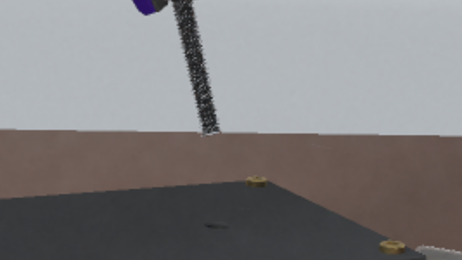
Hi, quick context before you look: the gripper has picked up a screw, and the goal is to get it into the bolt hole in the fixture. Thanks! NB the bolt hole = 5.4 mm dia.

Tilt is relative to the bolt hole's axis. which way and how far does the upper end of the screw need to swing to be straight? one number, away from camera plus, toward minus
-11°
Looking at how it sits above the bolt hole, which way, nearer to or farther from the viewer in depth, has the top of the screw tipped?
Away from the viewer
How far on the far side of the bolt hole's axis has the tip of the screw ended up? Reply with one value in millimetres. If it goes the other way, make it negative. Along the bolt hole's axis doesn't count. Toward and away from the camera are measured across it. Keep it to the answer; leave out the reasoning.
-4.6
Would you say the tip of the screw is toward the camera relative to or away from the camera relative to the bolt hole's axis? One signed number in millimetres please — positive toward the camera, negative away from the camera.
4.6
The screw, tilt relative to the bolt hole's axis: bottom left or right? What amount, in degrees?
right, 16 degrees
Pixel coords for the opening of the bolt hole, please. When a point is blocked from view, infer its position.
(217, 225)
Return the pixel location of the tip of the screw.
(212, 134)
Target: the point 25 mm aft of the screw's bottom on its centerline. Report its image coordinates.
(186, 21)
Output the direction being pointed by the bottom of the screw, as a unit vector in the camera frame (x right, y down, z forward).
[0.24, 0.95, 0.21]
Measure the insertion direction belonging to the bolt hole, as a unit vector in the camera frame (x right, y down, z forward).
[-0.02, 0.91, 0.42]
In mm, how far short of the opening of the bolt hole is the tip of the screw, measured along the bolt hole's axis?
21.7 mm
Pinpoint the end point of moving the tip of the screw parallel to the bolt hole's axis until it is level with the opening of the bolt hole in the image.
(207, 229)
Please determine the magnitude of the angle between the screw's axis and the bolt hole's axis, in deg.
19 degrees
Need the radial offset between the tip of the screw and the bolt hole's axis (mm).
5.2 mm
